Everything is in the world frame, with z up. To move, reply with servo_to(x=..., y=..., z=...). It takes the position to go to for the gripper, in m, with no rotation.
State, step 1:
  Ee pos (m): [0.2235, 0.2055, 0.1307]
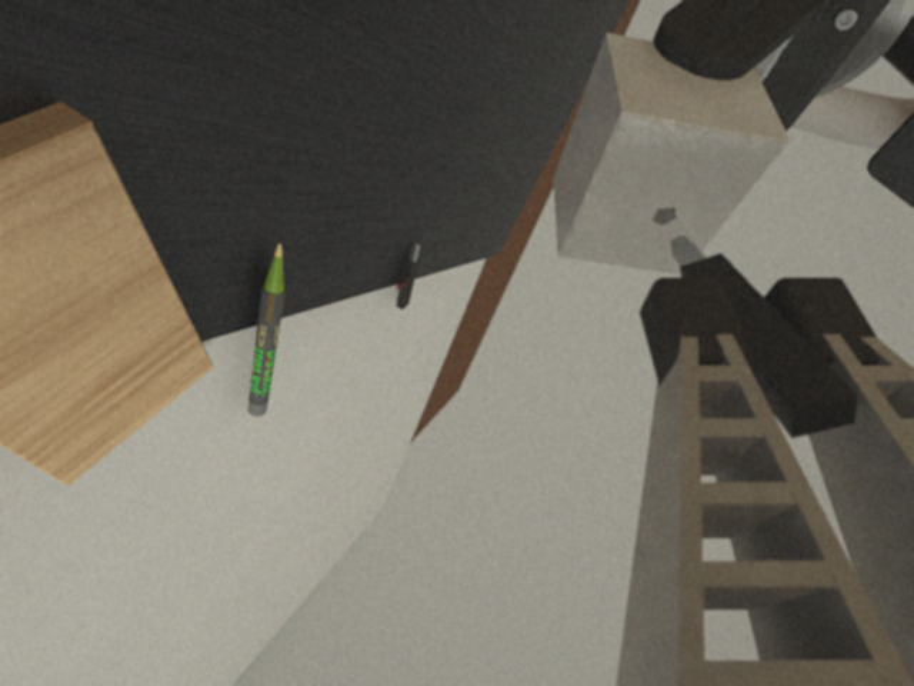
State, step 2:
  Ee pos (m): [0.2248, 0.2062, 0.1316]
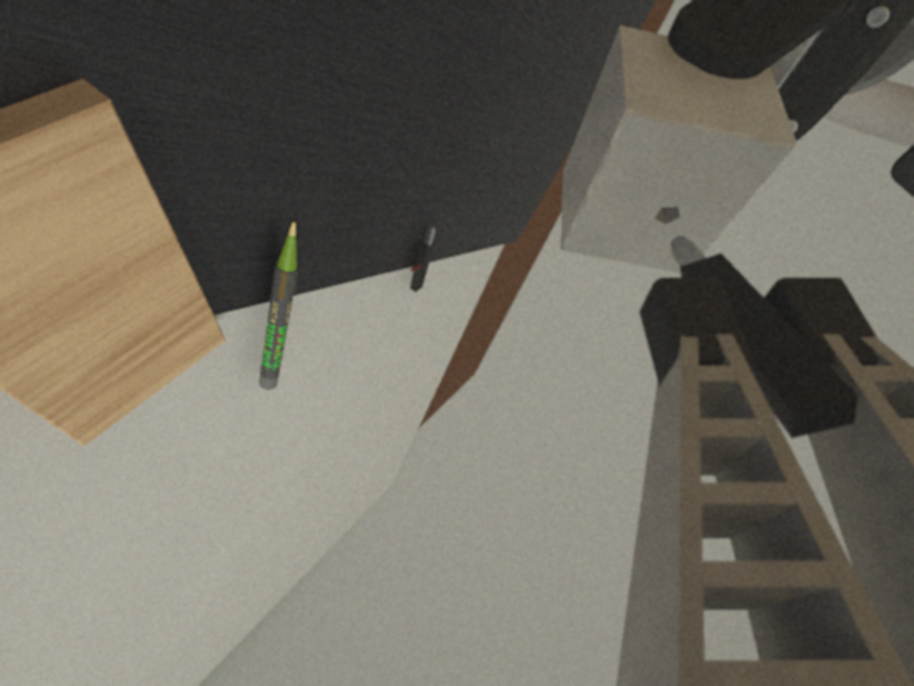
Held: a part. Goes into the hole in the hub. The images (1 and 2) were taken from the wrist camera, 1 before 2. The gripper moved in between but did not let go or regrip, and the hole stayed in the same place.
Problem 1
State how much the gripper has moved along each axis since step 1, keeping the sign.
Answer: [0.0013, 0.0007, 0.0009]

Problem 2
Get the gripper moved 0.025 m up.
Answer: servo_to(x=0.2248, y=0.2062, z=0.1566)
